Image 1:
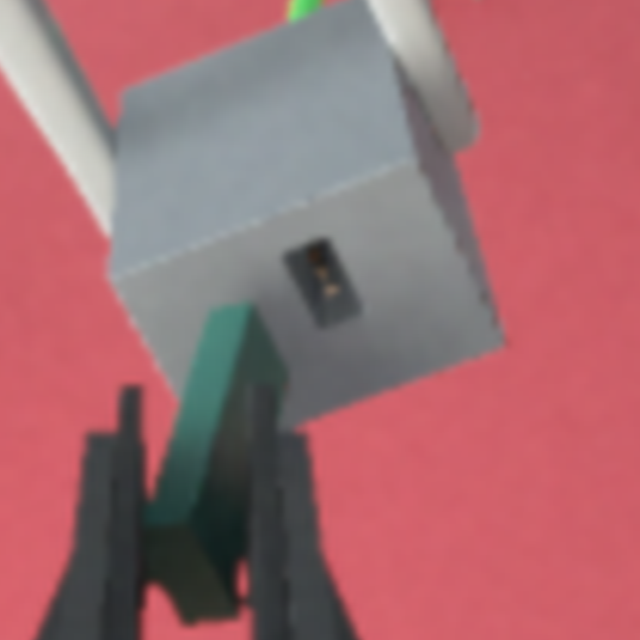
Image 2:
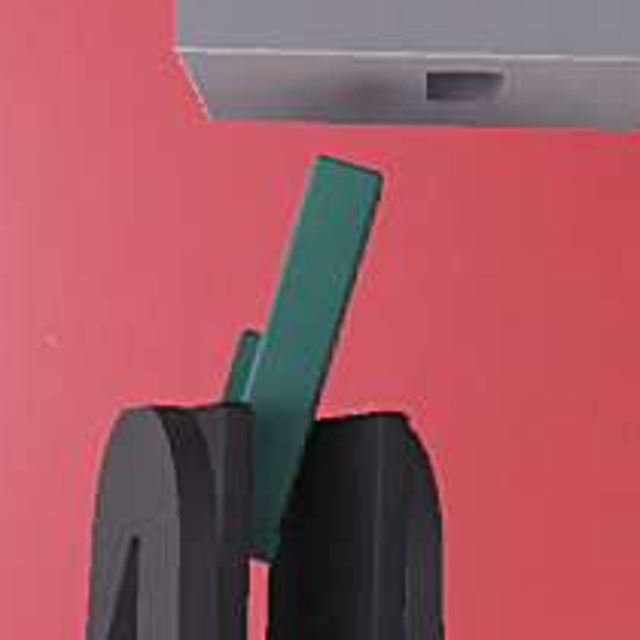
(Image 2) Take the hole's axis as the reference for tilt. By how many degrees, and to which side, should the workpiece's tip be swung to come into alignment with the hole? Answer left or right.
15 degrees, left
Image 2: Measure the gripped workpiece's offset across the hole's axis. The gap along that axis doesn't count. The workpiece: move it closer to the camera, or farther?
Farther
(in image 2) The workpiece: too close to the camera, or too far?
Too close
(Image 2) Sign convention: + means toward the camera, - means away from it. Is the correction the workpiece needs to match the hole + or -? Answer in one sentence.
The correction is -.
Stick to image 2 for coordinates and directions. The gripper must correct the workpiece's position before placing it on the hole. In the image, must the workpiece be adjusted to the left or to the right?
To the right
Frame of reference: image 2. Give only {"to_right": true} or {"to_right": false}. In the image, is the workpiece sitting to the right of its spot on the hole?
{"to_right": false}
